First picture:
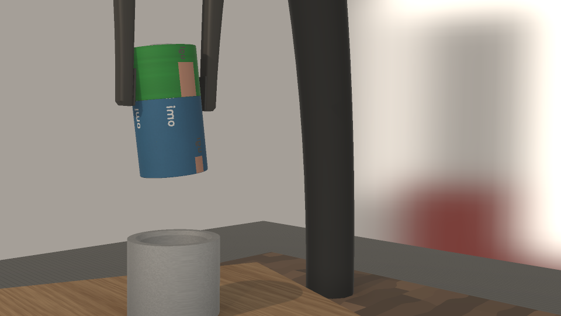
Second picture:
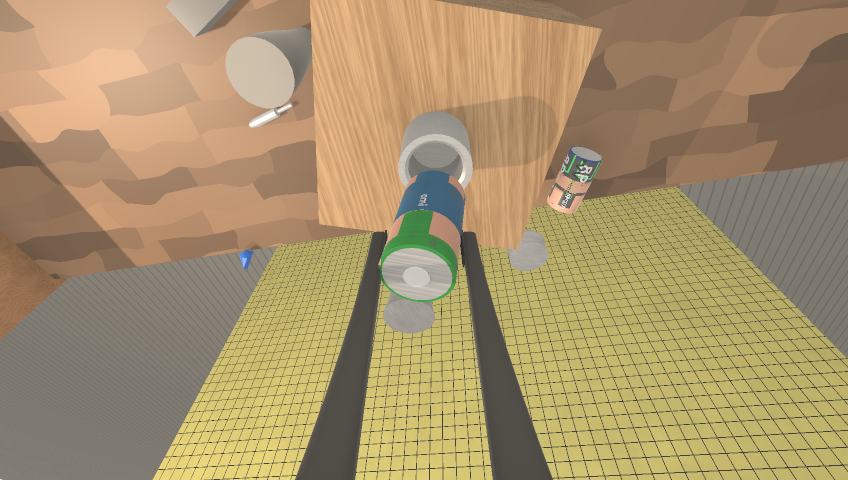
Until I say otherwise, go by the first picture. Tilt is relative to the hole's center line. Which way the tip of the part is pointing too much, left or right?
It points too much to the right.

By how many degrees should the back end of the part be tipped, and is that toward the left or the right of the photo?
6°, toward the right.

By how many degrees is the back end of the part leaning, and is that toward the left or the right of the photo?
6°, toward the left.

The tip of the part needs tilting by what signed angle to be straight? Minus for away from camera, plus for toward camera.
+3°

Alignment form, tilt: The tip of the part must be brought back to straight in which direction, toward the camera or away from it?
The tip must be brought back 3° toward the camera.
